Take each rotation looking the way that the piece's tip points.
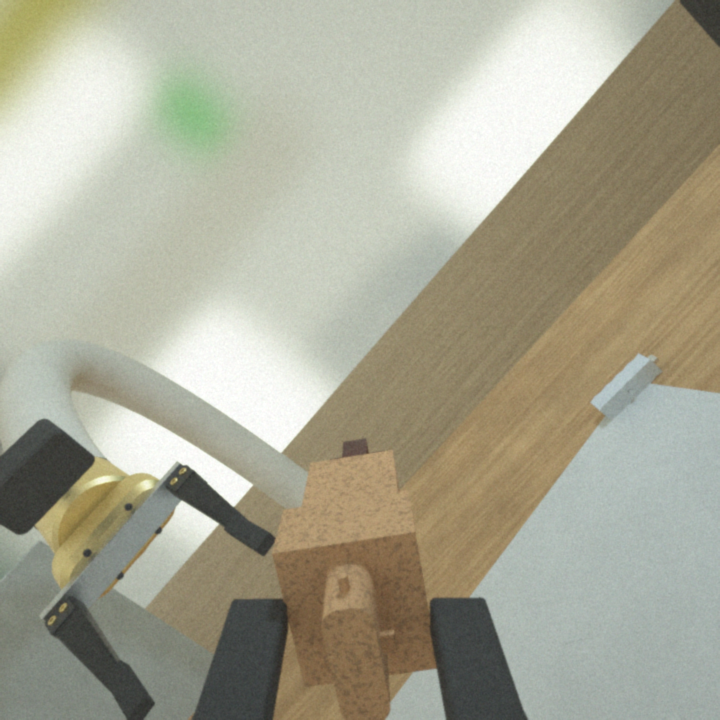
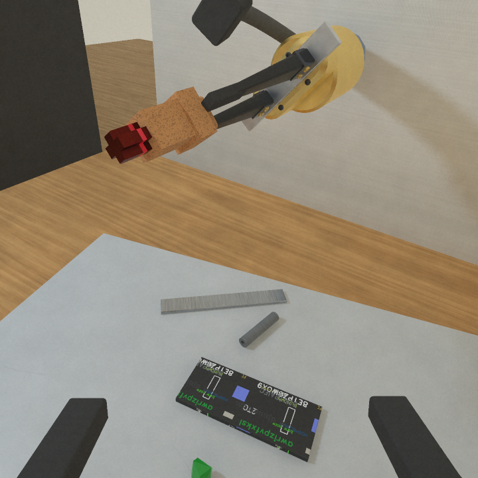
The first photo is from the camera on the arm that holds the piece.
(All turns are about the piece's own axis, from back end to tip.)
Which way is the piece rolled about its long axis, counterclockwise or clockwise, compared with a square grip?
counterclockwise
